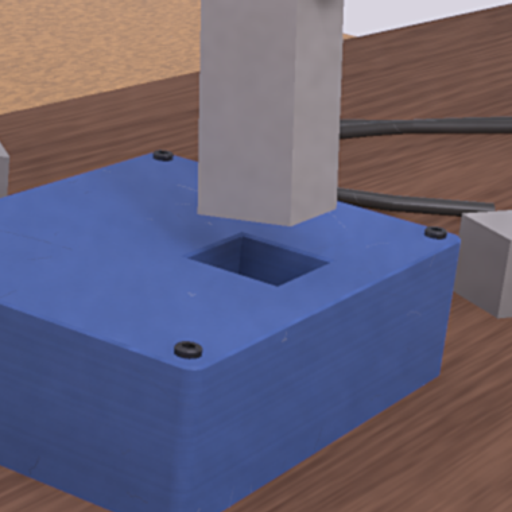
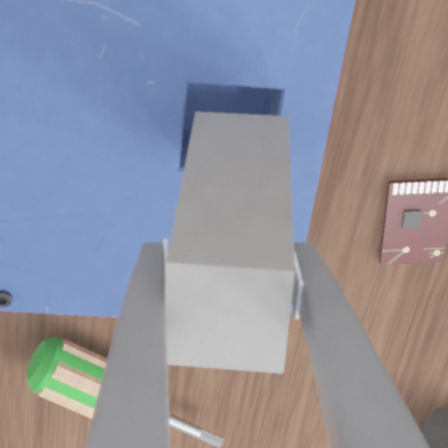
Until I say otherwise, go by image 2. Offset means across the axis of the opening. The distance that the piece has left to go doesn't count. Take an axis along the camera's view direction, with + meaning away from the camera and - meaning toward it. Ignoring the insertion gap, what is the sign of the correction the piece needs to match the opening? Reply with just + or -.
-
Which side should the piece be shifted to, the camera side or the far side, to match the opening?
The camera side, 1.8 mm.
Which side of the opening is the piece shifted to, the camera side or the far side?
The far side, 1.8 mm.
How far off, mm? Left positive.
-1.2 mm
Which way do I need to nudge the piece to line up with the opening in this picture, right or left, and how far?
Left, 1.2 mm
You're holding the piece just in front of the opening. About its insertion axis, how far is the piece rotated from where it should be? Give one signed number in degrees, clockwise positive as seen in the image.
-4°
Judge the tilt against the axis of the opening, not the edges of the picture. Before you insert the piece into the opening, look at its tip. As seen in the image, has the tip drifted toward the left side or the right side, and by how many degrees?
The right side, 6 degrees
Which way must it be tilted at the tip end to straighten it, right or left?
left
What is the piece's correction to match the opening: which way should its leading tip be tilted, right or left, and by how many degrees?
Left, 6 degrees
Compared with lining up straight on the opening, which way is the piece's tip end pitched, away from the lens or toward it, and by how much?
Away from the lens, 4°
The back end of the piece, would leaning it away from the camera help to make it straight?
Yes
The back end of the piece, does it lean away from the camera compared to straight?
No
